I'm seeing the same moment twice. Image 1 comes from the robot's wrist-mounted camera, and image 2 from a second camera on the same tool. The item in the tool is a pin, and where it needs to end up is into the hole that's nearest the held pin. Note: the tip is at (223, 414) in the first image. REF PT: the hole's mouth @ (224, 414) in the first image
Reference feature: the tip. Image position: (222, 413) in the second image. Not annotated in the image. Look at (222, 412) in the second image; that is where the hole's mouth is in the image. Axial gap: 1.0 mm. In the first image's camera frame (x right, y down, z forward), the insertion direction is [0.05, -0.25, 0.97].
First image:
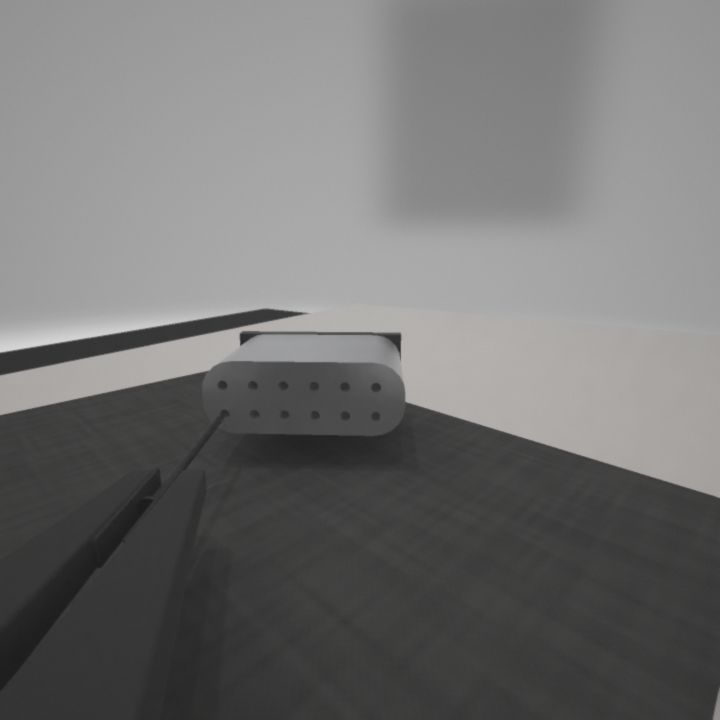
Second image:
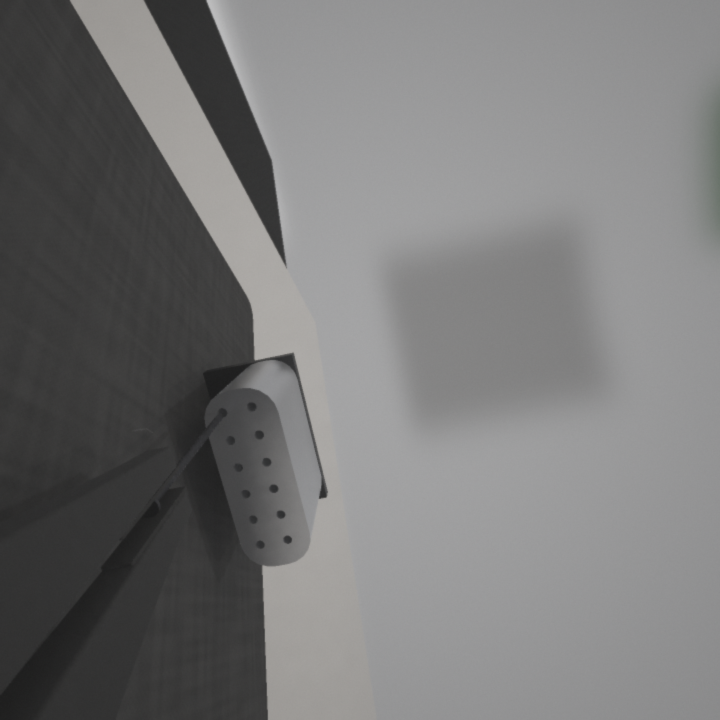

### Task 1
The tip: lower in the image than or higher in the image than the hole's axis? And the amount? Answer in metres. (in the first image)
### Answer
0.0005 m higher
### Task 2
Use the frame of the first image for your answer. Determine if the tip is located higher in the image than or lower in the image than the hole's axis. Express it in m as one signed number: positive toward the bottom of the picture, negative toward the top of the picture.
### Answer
-0.0005
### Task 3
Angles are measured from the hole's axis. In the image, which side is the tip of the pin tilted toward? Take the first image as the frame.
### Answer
Left
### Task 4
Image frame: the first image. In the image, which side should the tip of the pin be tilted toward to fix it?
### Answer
Right
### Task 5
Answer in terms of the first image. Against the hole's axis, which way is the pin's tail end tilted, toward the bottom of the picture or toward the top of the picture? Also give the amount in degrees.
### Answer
0.0°
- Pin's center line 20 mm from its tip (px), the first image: (206, 436)
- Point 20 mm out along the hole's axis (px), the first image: (204, 436)
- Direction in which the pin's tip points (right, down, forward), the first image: [0.00, -0.25, 0.97]
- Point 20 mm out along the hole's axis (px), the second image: (204, 432)
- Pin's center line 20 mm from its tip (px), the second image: (205, 435)
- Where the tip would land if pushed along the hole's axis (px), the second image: (223, 412)
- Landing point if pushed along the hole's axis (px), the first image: (224, 413)
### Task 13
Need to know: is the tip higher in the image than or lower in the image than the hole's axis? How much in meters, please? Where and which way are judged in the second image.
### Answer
0.0001 m higher
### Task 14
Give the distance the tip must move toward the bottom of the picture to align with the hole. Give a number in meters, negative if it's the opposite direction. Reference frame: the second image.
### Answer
0.0001
